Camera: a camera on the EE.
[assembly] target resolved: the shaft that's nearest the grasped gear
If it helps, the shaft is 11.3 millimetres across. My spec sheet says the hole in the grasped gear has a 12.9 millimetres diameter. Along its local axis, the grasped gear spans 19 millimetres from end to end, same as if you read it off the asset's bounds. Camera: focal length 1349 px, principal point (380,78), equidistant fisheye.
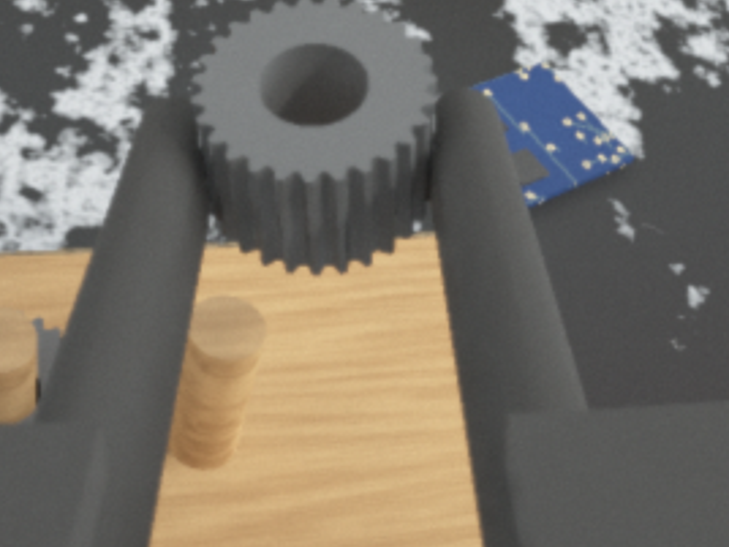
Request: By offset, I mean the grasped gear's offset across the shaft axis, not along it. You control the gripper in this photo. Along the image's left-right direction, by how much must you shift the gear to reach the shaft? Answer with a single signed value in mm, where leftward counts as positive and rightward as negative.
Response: +7 mm

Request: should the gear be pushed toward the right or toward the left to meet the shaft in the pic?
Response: toward the left

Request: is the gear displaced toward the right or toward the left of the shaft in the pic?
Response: toward the right

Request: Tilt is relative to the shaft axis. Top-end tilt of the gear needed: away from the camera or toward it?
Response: The top end needs tilting 7° away from the camera.

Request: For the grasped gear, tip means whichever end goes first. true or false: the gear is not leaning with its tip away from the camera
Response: false

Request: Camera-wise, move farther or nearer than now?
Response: Nearer

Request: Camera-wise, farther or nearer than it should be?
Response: Farther

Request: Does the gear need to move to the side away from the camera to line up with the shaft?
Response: No

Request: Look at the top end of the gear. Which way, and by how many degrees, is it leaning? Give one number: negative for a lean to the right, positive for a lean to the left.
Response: +12°
